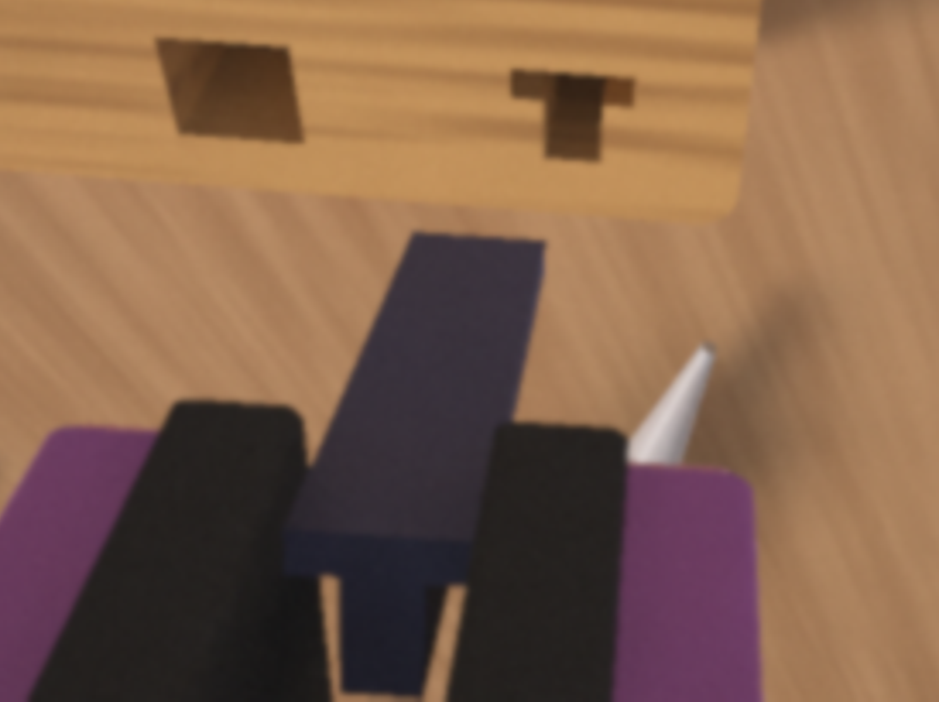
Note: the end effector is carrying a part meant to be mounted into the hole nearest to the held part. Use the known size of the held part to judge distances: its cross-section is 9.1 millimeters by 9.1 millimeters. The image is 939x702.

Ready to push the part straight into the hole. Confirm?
Not yet. Tilt the part's back end 20.2 deg away from the camera, pivoting on its tip. Shift the part 4.4 mm right. Then push it straight in.
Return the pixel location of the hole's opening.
[572, 118]
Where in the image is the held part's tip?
[477, 295]
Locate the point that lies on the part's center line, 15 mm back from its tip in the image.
[432, 446]
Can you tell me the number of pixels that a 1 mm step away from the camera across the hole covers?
8.9
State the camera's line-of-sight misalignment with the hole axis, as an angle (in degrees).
45.3
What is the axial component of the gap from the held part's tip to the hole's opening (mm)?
17.8
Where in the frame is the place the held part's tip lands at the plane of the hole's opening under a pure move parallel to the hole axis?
[518, 110]
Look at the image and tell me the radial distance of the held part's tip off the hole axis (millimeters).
4.4
